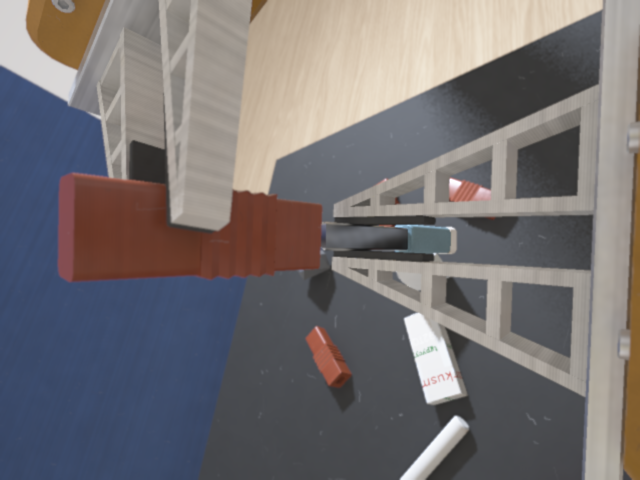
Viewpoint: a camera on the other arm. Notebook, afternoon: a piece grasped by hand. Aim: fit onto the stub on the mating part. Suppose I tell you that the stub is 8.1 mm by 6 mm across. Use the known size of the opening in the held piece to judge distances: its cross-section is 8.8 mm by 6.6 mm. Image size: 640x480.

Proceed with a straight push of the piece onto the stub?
Not yet. Turn the piece 3° counterclockwise, as seen from its back end. Then slide it straight on.
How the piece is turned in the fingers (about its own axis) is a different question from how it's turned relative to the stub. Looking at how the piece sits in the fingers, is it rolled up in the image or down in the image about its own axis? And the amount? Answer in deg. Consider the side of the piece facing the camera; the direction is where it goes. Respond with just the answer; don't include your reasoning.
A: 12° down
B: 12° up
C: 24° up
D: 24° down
D
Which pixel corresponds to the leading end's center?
[302, 235]
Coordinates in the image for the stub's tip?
[316, 236]
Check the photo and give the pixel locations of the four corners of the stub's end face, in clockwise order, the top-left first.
[311, 225], [321, 224], [321, 247], [310, 247]
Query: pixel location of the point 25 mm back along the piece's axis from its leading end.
[220, 232]
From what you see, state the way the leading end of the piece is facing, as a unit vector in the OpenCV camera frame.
[0.72, 0.00, 0.70]
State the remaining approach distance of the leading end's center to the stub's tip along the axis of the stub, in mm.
4.9 mm
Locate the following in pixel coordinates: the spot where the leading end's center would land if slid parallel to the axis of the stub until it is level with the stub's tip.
[315, 236]
